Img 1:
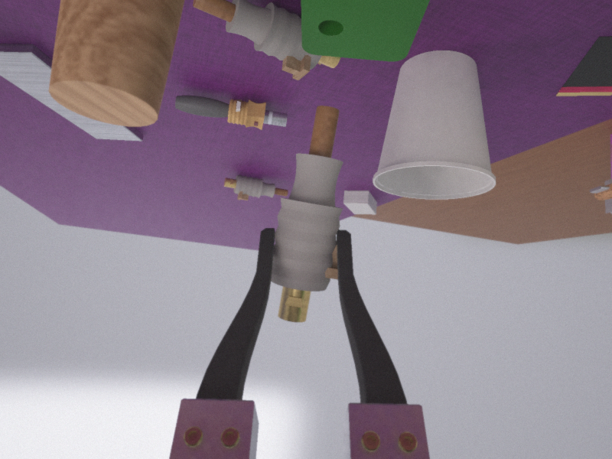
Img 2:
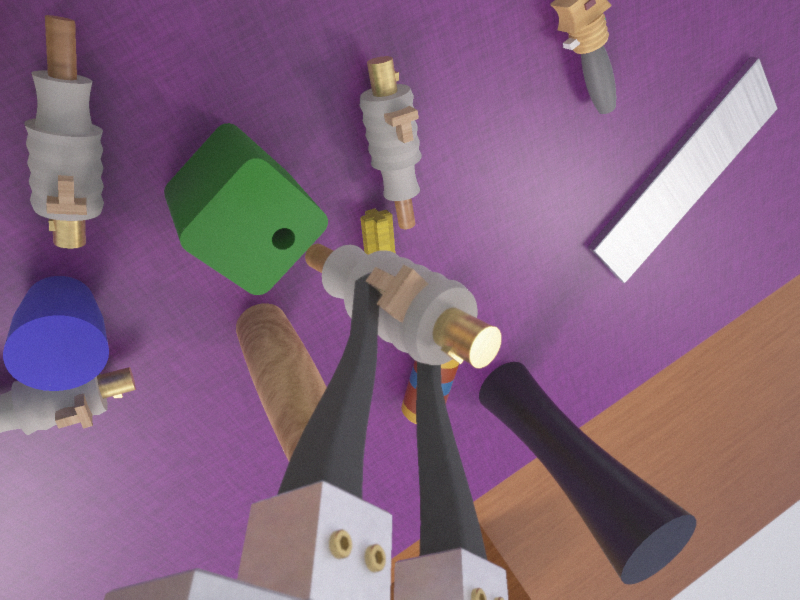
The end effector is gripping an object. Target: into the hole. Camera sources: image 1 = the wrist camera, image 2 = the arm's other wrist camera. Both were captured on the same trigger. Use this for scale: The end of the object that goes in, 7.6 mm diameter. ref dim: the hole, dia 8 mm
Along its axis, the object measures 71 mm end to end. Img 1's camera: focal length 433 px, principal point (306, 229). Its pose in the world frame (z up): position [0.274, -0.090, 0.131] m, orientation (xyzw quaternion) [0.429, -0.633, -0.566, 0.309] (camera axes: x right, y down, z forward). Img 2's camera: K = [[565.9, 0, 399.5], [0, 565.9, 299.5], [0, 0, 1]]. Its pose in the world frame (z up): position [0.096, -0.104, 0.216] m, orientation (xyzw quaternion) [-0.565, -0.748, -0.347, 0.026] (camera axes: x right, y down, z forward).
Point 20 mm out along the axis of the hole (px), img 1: (325, 85)
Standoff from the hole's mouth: 25 mm
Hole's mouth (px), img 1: (330, 28)
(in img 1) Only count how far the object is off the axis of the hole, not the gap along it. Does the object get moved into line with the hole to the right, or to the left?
left
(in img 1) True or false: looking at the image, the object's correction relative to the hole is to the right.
False
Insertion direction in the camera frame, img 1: [0.09, -0.98, 0.17]
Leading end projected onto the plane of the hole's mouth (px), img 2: (292, 223)
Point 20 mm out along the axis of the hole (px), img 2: (301, 265)
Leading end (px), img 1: (328, 108)
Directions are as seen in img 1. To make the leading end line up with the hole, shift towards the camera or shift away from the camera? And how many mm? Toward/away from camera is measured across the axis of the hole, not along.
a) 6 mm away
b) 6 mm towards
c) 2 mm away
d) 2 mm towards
b
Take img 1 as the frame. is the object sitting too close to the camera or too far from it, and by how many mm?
too far from the camera, 6 mm
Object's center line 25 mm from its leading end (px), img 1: (315, 184)
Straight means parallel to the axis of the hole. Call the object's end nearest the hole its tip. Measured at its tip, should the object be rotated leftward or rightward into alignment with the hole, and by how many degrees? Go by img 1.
Leftward, 5°
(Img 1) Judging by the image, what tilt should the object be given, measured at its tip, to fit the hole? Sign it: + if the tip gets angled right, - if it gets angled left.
-5°
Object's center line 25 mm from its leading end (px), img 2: (363, 281)
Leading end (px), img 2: (315, 255)
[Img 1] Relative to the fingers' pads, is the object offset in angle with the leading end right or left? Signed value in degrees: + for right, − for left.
+8
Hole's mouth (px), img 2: (283, 239)
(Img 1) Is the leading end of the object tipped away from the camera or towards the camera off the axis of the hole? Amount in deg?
14° towards
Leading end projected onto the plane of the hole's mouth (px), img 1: (334, 39)
